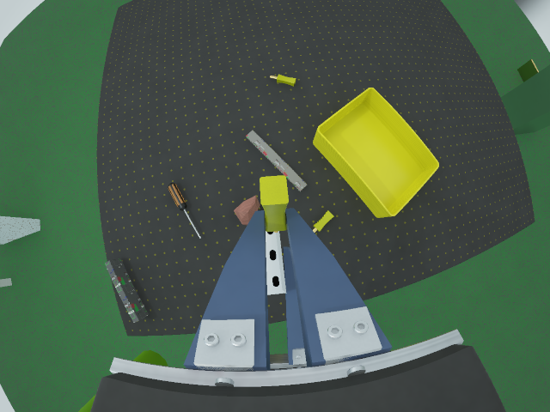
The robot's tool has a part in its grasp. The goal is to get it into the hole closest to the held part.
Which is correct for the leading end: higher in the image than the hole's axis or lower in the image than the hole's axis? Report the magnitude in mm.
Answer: 0.5 mm higher

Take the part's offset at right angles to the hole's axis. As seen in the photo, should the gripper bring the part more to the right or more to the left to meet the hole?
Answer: It should bring it more to the left.

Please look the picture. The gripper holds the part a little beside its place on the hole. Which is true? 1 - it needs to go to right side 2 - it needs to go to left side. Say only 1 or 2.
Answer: 2

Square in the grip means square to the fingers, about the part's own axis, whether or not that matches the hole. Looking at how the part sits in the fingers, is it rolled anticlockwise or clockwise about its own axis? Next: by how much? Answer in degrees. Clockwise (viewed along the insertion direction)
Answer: 0°

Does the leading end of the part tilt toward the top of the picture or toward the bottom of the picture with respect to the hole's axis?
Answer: down
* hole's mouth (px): [270, 229]
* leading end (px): [275, 228]
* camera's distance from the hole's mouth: 15.9 cm
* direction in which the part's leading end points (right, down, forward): [0.02, 0.42, 0.91]

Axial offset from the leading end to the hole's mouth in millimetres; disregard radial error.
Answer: Hard to tell when looking along the axis: probably 0 to 8 mm. A side view would settle it.
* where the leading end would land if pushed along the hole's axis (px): [275, 228]
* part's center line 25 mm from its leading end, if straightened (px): [274, 218]
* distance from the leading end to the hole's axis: 3.8 mm
